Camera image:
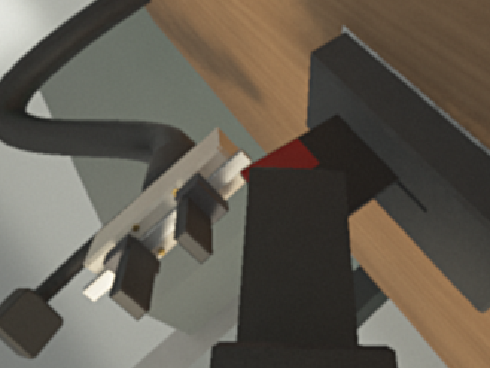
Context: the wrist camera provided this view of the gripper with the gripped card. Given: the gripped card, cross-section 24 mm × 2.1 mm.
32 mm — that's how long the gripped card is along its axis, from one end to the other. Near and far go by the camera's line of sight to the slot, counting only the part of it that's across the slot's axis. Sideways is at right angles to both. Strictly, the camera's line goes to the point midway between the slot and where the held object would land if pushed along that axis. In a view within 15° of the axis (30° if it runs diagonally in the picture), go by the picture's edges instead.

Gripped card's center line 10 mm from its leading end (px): [338, 164]
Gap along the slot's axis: 3.8 mm
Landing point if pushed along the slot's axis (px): [376, 138]
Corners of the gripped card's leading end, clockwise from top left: [337, 113], [399, 177], [397, 181], [336, 117]
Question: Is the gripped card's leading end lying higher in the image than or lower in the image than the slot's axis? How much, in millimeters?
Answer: Higher, 10.7 mm
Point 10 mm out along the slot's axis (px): [366, 198]
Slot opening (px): [393, 177]
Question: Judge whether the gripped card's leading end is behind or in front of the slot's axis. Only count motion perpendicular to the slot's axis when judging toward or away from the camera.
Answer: In front
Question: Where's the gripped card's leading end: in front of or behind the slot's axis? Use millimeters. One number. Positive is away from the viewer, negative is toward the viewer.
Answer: -6.7
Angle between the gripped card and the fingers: 53°
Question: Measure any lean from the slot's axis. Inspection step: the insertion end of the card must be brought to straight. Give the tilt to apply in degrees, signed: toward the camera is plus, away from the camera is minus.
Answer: 5°
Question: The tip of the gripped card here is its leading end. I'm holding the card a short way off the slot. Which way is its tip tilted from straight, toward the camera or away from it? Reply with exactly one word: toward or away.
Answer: away
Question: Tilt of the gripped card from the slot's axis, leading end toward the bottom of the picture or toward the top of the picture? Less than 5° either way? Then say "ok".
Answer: ok
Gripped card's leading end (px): [366, 146]
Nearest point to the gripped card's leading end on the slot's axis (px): [383, 185]
